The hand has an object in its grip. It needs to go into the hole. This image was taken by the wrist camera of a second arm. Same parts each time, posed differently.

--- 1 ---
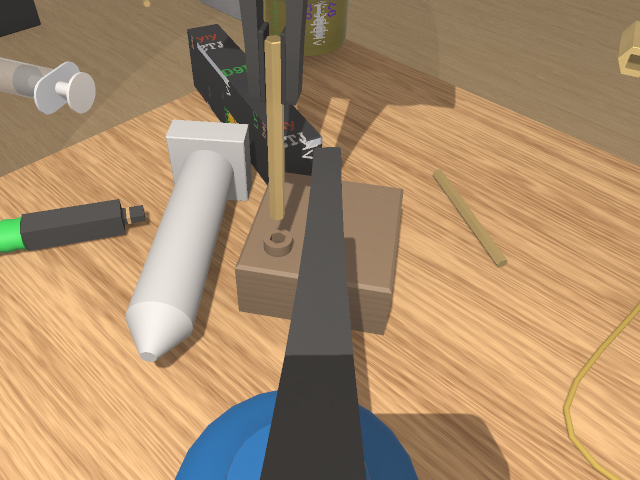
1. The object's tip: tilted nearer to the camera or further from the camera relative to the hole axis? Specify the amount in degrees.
0 degrees

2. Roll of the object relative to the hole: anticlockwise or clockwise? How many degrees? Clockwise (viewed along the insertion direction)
0 degrees

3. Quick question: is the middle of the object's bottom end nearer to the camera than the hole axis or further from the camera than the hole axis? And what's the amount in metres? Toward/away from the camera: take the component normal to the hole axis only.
0.0000 m

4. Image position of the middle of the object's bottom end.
[277, 216]

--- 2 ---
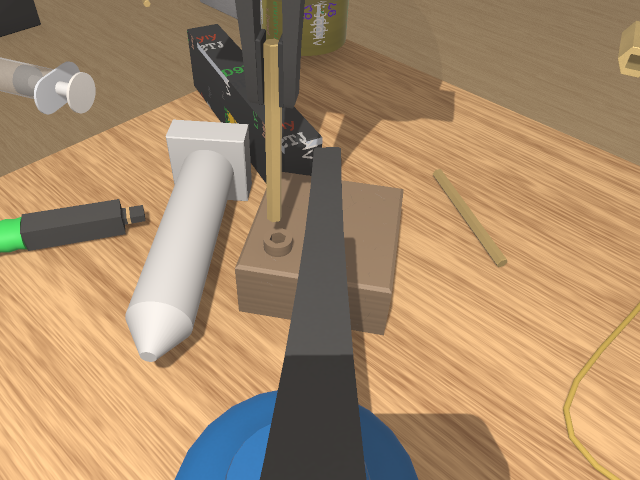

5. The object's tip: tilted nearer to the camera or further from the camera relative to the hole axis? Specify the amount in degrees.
Nearer, 2 degrees

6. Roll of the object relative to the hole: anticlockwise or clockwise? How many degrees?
0 degrees

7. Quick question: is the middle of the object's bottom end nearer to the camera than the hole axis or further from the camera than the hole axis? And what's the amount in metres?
Further, 0.0025 m

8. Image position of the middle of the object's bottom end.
[274, 218]
